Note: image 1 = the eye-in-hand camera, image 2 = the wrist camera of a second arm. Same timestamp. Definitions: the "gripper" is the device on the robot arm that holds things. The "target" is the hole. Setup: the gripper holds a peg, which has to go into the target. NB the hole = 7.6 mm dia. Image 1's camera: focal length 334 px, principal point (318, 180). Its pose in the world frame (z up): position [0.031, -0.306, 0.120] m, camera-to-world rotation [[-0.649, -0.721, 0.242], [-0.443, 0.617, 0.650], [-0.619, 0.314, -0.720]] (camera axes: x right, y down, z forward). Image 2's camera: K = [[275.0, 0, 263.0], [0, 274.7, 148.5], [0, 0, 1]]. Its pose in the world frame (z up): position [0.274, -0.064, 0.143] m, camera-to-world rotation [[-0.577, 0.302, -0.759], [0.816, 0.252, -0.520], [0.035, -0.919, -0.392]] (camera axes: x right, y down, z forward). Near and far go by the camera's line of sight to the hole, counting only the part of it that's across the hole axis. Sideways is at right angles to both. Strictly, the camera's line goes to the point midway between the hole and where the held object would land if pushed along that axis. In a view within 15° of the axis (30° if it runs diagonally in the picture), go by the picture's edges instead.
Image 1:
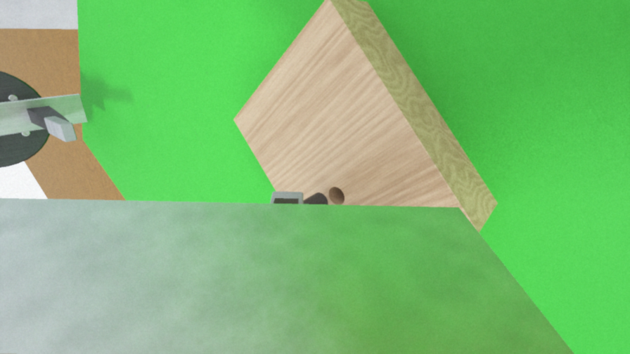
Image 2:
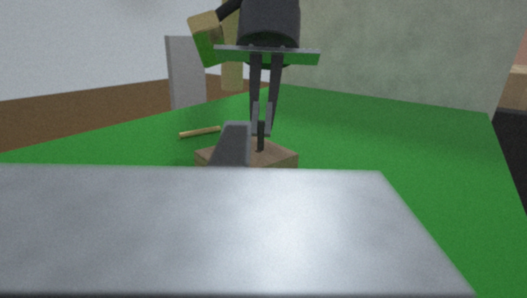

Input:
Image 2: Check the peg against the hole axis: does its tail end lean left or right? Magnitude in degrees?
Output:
0.5° left
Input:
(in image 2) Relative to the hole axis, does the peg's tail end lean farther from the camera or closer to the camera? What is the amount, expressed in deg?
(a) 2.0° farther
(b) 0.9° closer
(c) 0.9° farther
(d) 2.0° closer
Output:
a
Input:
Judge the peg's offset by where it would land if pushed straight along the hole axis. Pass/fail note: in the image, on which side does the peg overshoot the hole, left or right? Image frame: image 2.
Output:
Right
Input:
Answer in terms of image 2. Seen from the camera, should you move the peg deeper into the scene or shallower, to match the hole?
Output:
Deeper
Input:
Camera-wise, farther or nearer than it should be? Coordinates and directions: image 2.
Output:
Nearer
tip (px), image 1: (320, 201)
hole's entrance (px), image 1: (336, 196)
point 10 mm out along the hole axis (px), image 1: (320, 205)
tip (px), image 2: (260, 149)
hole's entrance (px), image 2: (258, 151)
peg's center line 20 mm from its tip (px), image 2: (260, 131)
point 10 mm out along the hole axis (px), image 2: (258, 142)
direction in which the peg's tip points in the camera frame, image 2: [-0.03, 0.93, 0.36]
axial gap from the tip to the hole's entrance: 3.9 mm
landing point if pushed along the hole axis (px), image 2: (260, 153)
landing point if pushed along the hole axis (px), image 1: (326, 197)
